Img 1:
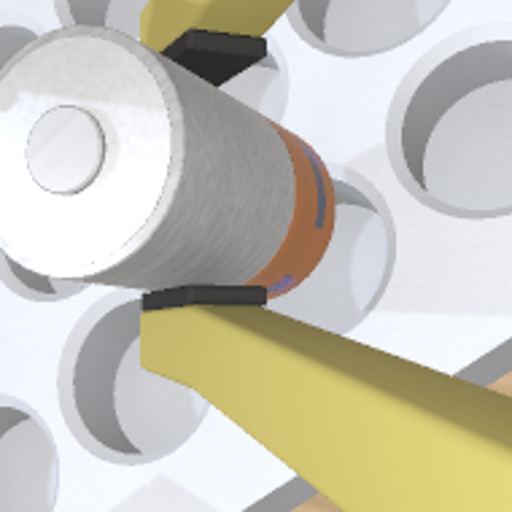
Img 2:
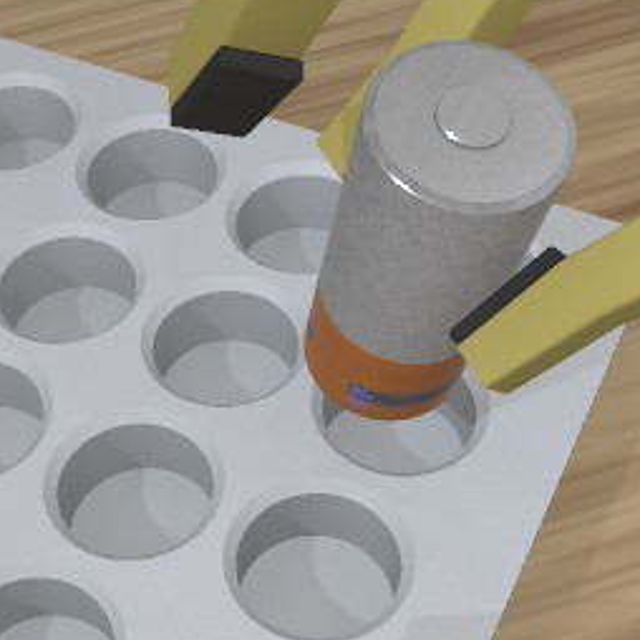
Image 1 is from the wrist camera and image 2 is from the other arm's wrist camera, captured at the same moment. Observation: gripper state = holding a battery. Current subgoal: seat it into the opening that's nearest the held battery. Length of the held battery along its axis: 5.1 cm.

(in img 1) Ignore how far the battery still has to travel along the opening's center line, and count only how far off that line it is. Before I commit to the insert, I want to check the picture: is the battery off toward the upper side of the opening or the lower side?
It's off toward the upper side in the picture.
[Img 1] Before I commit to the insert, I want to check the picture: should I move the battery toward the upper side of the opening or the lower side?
Move it toward the lower side in the picture.
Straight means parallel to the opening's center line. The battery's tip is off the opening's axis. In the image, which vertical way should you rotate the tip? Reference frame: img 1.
Down
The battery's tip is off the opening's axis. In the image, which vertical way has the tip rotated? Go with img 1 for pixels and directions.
Up
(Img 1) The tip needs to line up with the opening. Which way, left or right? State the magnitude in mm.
right, 3 mm
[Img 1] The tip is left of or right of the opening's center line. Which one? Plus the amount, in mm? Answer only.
left, 3 mm
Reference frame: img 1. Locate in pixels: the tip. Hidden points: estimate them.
[251, 214]
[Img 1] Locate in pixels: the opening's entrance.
[300, 253]
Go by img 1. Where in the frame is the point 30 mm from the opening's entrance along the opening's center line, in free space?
[219, 190]
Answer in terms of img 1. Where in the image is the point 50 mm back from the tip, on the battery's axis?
[68, 151]
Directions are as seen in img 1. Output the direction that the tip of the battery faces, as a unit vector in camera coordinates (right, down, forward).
[0.43, 0.00, 0.90]
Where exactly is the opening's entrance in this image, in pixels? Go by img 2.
[400, 402]
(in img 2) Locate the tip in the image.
[382, 350]
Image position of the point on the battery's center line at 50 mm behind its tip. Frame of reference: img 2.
[471, 121]
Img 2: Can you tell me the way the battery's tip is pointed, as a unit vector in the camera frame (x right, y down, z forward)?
[-0.07, 0.35, 0.94]
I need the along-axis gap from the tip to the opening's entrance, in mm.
13 mm
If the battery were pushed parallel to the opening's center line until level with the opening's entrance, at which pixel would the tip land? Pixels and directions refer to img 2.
[376, 399]
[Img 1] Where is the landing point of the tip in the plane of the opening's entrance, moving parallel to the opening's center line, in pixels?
[282, 238]
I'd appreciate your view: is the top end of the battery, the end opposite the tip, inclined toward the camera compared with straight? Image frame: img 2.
Yes
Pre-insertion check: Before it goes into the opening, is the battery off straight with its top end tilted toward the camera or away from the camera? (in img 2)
Its top end is tilted 7° toward the camera.
